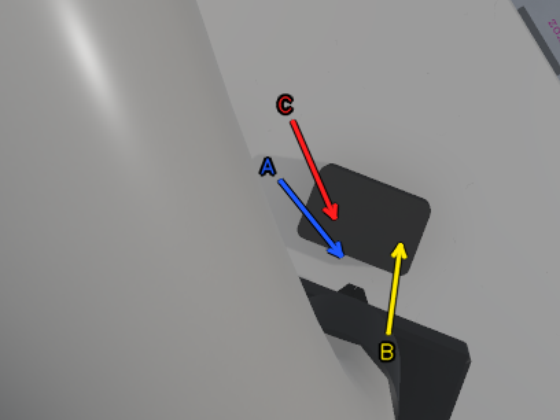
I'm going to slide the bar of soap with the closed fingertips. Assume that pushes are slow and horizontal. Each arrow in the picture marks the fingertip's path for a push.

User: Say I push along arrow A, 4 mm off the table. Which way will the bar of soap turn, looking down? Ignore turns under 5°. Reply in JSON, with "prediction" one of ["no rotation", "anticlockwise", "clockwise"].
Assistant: {"prediction": "anticlockwise"}
